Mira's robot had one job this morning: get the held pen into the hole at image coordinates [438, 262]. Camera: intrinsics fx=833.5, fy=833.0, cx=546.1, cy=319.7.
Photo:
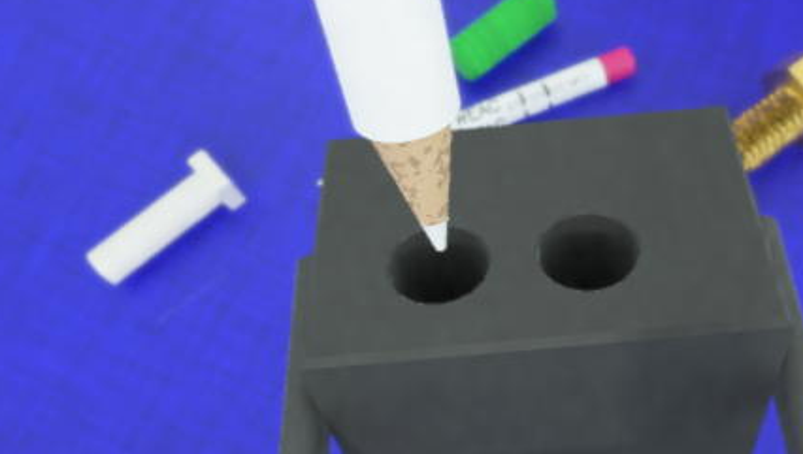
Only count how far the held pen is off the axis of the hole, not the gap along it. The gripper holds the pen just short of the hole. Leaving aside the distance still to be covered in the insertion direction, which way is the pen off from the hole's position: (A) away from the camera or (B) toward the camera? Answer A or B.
B
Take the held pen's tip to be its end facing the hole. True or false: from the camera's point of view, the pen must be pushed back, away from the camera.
True
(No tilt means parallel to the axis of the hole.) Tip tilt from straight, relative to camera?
8.0° toward the camera.
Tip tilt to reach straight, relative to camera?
8.0° away from the camera.
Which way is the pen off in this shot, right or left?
It's off to the right.
